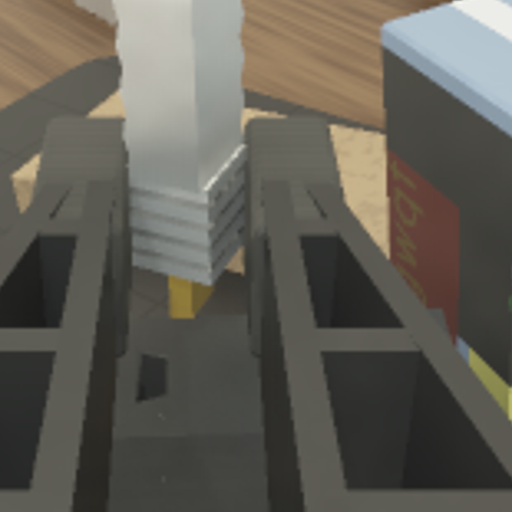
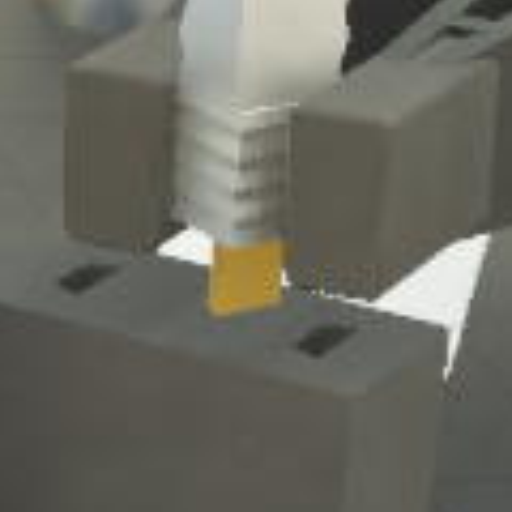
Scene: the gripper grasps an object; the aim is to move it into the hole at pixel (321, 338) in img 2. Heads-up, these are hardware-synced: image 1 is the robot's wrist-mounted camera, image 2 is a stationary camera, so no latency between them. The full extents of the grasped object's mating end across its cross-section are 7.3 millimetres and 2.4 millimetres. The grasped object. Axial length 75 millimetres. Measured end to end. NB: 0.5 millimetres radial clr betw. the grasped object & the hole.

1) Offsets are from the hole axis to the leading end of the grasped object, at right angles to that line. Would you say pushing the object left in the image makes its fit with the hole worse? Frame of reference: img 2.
Yes
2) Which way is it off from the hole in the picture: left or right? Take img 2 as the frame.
Left
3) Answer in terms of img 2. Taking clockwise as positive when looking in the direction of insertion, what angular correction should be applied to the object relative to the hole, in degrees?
-26°
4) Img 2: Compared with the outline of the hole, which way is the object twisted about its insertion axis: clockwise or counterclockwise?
It's twisted clockwise.
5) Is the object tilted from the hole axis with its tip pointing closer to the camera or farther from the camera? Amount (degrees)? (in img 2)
0°
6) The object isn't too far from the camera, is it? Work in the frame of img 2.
No, it isn't.
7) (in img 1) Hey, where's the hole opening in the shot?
x=153, y=375
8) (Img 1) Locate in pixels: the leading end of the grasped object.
x=193, y=303
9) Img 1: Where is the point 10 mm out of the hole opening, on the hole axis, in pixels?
x=148, y=308
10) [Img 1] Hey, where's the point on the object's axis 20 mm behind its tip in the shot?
x=187, y=161
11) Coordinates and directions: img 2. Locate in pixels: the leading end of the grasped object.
x=239, y=305
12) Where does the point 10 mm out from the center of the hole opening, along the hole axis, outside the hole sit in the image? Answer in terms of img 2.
x=331, y=236
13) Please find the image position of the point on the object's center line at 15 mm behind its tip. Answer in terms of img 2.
x=253, y=148
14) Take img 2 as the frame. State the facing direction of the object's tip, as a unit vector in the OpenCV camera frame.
[-0.03, 0.86, 0.50]
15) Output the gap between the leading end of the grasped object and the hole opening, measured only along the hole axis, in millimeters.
4.5
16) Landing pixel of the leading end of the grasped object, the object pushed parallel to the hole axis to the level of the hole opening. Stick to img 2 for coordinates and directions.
x=235, y=351
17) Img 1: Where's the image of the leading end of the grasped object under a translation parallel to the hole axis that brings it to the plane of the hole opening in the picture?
x=195, y=331
